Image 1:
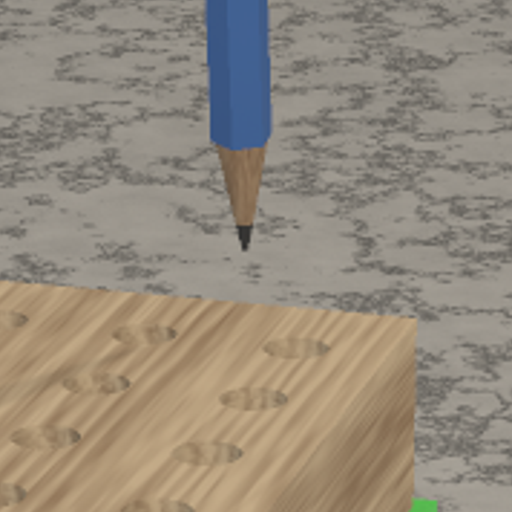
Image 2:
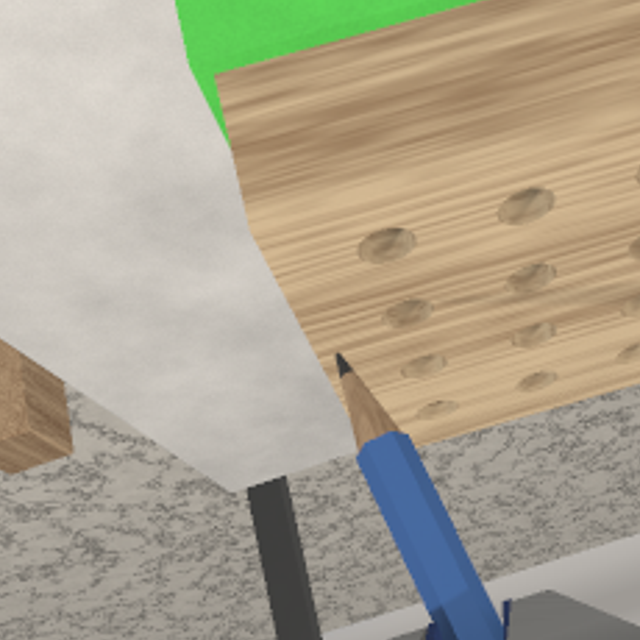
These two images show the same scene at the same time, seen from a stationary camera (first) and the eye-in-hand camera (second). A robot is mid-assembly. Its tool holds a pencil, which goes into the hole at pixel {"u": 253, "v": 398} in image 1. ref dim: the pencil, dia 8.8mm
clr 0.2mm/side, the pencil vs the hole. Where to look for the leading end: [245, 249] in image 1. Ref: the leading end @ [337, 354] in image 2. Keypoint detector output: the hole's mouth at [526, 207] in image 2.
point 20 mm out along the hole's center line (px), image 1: [253, 255]
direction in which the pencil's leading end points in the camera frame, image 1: [0.03, 0.87, 0.50]
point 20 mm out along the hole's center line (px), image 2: [565, 319]
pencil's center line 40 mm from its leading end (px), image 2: [444, 575]
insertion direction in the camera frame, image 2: [-0.27, -0.90, 0.35]
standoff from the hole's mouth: 9.6 mm
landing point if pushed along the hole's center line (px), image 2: [324, 302]
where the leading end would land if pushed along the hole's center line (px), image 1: [244, 314]
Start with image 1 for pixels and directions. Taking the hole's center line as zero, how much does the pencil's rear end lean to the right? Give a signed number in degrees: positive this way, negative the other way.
-2
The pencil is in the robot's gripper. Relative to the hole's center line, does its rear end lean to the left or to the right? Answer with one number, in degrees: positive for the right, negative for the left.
-2
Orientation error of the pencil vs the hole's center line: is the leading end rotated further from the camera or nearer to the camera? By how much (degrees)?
further, 10°
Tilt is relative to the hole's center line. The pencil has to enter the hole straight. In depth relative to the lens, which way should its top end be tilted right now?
Away from the lens
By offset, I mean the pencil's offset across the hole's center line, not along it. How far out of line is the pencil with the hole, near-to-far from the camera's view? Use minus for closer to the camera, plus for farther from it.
+35.9 mm
